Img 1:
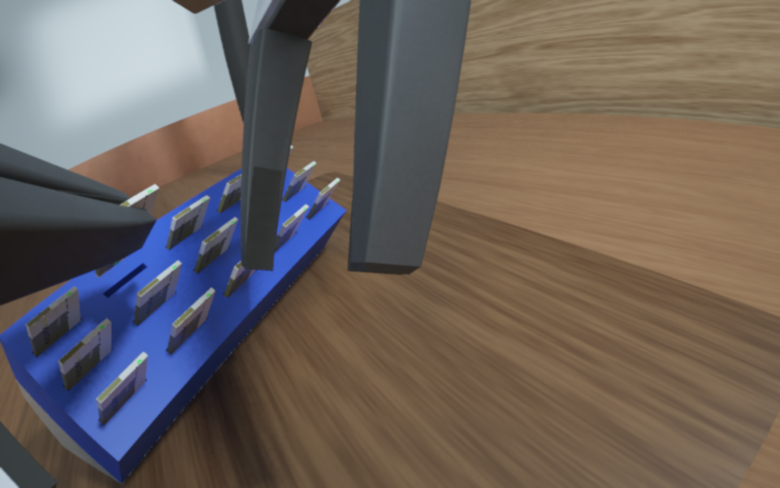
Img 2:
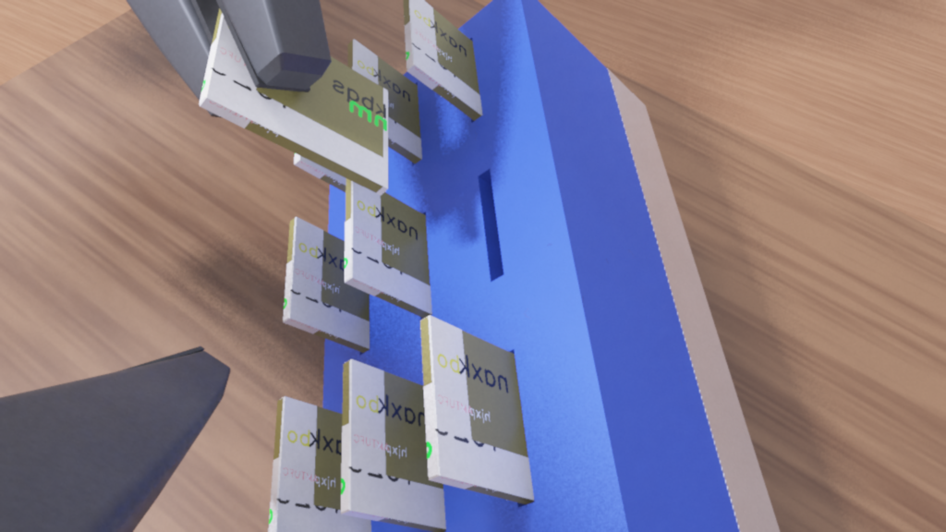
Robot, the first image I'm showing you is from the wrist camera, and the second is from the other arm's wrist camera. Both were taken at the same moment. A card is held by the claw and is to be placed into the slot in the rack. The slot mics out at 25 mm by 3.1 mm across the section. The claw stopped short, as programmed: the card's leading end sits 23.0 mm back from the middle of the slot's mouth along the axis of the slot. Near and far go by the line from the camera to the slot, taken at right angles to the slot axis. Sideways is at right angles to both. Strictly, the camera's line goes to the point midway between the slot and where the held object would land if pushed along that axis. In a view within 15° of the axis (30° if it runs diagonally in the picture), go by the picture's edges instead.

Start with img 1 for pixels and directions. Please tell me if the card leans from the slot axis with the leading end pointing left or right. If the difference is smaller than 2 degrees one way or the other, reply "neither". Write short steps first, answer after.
Leading end at (119, 259)
30 mm back along its center line: (130, 205)
If it were straight, that would be at (126, 199)
The difference has a component of 4.9 px right
At about 2.95 px/mm, that's 4.9 / 2.95 = 1.7 mm
Its back end leans asin(1.7 / 30) = 3° that way, so its leading end points left
Answer: Left

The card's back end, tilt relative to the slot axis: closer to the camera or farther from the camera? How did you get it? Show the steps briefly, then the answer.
If it were straight, the card would be seen about 40° from end-on
It's seen about 35° from end-on
Its back end leans 40 - 35 = 5° closer to the camera, so its leading end points farther from the camera
Answer: Closer

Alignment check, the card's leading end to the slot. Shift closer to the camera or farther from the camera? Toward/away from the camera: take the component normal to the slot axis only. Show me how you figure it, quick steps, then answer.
Img 1: leading end at (119, 259), slot at (125, 279)
Img 2: leading end at (385, 140), slot at (490, 222)
Let g be the gap along the axis, d the offset away from img 1's camera, and s the offset to the right in img 1
s ≈ -3.1 mm
In img 1 it looks 7.2 mm out along the axis: 0.61 g + 0.79 d + 0.01 s = 7.2
In img 2 it looks 23.3 mm out along the axis: 0.77 g - 0.64 d - 0.05 s = 23.3
Solving: g = 22.9 mm, d = -8.6 mm
Answer: Farther

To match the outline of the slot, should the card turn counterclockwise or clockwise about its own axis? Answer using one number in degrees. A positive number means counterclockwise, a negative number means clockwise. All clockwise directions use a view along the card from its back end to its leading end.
0
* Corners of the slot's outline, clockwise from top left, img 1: (102, 293), (142, 262), (147, 267), (107, 298)
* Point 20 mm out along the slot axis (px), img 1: (128, 248)
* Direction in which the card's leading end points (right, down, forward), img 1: [-0.56, 0.60, 0.57]
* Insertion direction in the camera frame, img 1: [-0.49, 0.67, 0.55]
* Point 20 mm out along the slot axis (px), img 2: (412, 174)
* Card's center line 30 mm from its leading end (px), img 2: (225, 53)
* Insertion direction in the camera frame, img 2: [0.68, 0.37, 0.64]
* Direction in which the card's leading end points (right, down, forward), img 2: [0.75, 0.34, 0.57]
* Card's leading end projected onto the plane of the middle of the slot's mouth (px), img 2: (472, 196)
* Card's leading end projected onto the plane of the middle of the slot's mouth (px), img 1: (117, 295)

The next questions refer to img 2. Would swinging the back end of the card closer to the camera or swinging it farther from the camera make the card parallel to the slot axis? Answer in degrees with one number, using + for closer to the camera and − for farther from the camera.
+4

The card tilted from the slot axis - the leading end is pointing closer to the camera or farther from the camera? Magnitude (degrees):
Closer, 4 degrees

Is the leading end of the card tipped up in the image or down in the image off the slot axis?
Up

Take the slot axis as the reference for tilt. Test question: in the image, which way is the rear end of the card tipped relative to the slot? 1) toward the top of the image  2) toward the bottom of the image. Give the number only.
2
